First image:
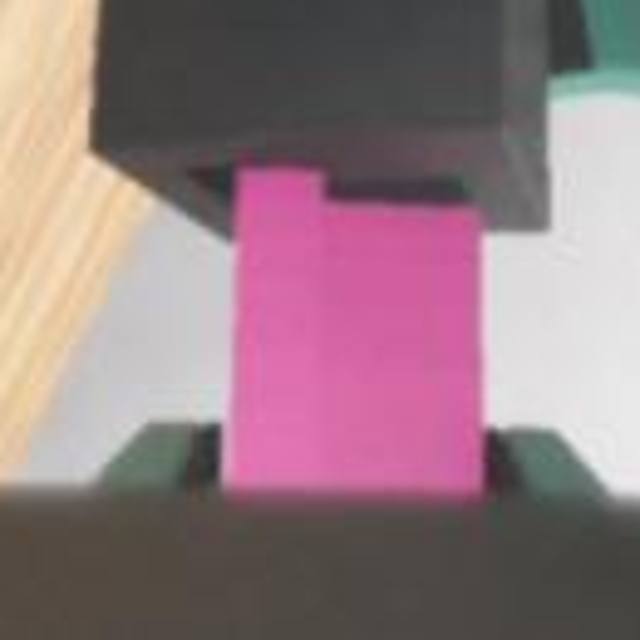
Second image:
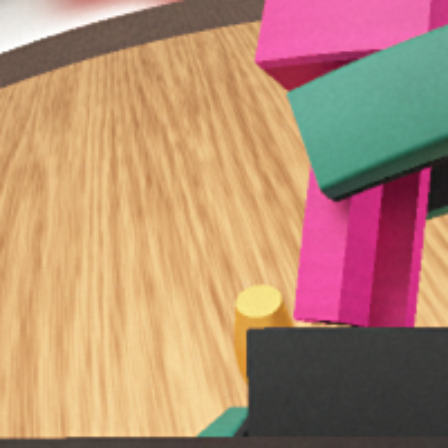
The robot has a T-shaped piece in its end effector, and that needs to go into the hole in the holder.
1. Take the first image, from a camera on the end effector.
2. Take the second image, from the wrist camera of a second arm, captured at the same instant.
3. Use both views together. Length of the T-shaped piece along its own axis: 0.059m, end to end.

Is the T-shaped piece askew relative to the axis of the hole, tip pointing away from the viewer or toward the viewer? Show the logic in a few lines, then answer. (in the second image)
Tip at (339, 323)
50 mm back along its center line: (370, 50)
If it were straight, that would be at (341, 53)
The difference has a component of 4.1 px toward the viewer
At about 2.65 px/mm, that's 4.1 / 2.65 = 1.5 mm
Its tail end leans asin(1.5 / 50) = 2° that way, so its tip points away from the viewer
Final answer: Away

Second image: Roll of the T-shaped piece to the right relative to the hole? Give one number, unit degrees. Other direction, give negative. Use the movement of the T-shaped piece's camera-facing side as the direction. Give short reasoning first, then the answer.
Across its tip, its midline runs from (285, 319) to (398, 329)
Matched to the hole, that would run from (279, 318) to (400, 330)
So it's rolled about 20° to the left
Final answer: -20

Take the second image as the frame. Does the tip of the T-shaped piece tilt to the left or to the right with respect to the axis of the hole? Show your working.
Tip at (339, 323)
50 mm back along its center line: (370, 50)
If it were straight, that would be at (341, 53)
The difference has a component of 29.3 px to the right
At about 5.69 px/mm, that's 29.3 / 5.69 = 5.1 mm
Its tail end leans asin(5.1 / 50) = 6° that way, so its tip points to the left
Final answer: Left

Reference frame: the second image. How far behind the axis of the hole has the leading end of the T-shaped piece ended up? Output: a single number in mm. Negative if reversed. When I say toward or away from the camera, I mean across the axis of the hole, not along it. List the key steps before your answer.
The second image: tip at (339, 323), hole at (358, 331)
The first image: tip at (357, 219), hole at (341, 195)
Let g be the gap along the axis, d the offset away from the second image's camera, and s the offset to the right in the second image
s ≈ -3.1 mm
In the second image it looks 1.3 mm out along the axis: 1.0 g - 0.05 d = 1.3
In the first image it looks 1.3 mm across the axis (right is positive): -0.96 d - 0.28 s = 1.3
Solving: g = 1.3 mm, d = -0.4 mm
Final answer: -0.4
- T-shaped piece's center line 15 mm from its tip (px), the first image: (354, 390)
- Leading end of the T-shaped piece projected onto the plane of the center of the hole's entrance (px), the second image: (339, 331)
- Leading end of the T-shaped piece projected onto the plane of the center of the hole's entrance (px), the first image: (357, 204)
